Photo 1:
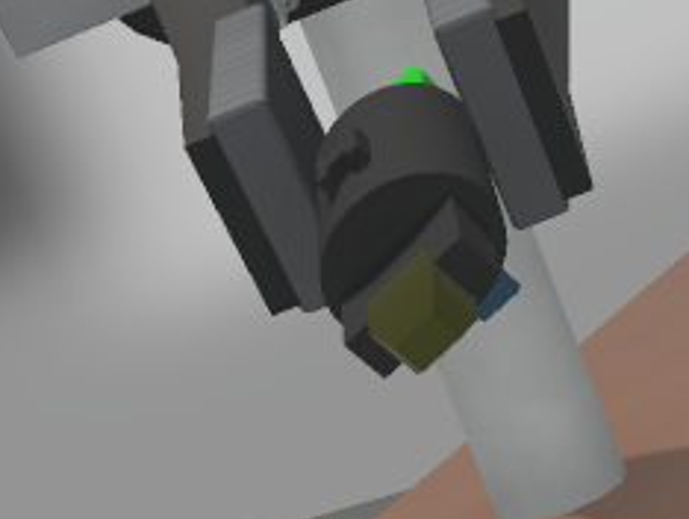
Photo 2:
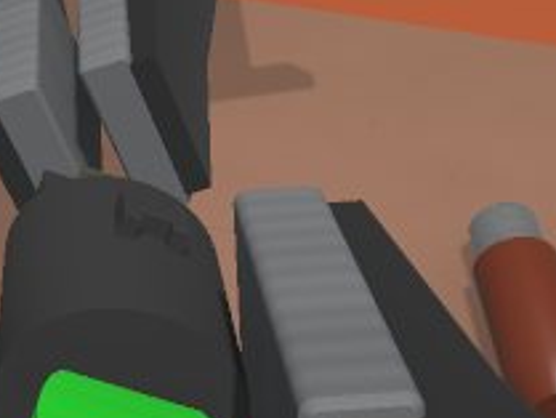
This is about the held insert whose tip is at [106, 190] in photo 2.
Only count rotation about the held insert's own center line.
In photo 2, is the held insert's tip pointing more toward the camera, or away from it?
Away
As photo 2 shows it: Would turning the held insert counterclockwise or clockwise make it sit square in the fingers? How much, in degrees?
23° counterclockwise
